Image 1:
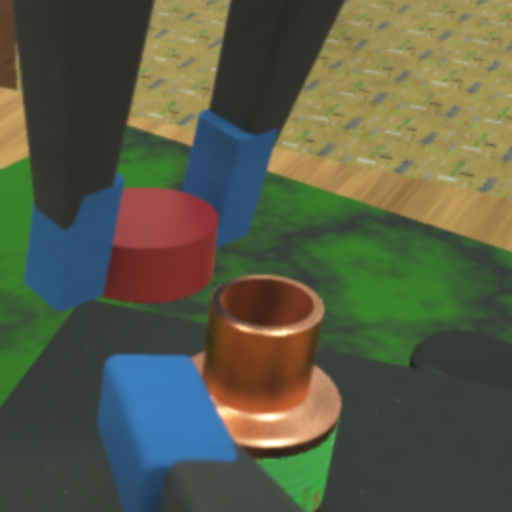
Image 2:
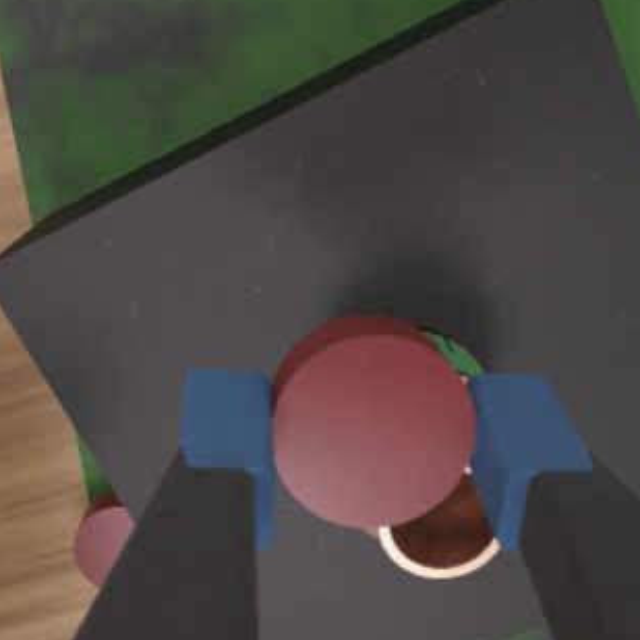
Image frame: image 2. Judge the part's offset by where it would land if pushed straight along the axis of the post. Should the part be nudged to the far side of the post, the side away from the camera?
Yes

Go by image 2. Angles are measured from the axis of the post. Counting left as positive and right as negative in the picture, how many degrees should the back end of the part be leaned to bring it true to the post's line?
2.4°

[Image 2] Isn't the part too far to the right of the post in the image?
No

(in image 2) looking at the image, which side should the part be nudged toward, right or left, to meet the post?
right
